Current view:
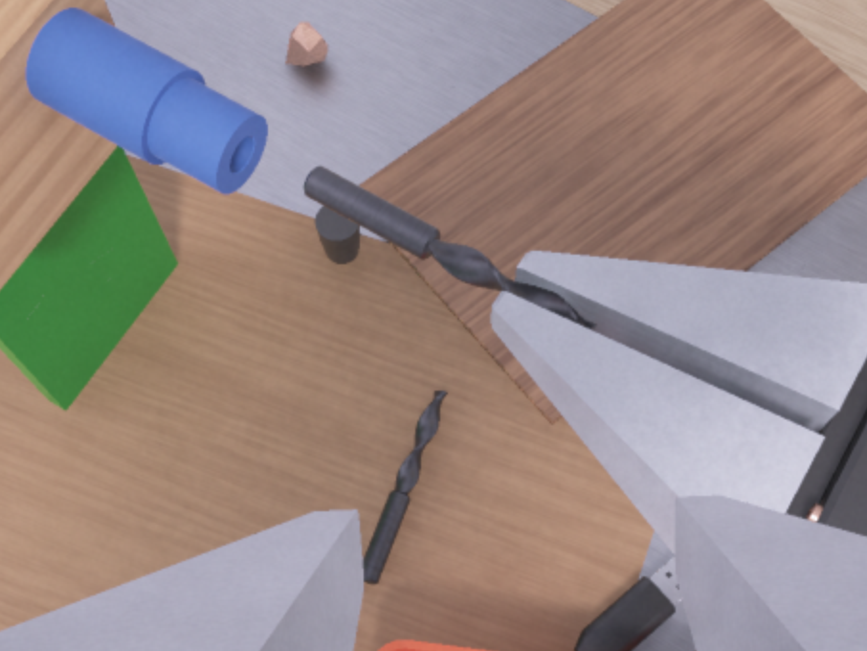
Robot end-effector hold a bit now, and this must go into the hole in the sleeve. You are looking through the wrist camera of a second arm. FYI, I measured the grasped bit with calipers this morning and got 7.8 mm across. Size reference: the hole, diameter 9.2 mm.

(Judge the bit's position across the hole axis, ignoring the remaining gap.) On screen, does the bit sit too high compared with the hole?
Yes
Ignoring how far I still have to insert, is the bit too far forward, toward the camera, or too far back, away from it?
It's too far back.
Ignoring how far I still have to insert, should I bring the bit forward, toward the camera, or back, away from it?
I should bring it forward.
